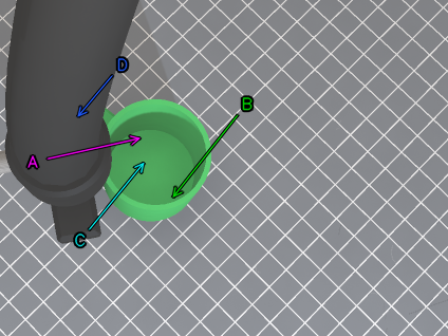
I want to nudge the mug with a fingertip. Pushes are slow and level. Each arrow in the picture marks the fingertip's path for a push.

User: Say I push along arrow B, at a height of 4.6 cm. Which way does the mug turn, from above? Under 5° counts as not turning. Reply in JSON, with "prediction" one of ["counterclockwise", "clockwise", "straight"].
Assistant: {"prediction": "clockwise"}
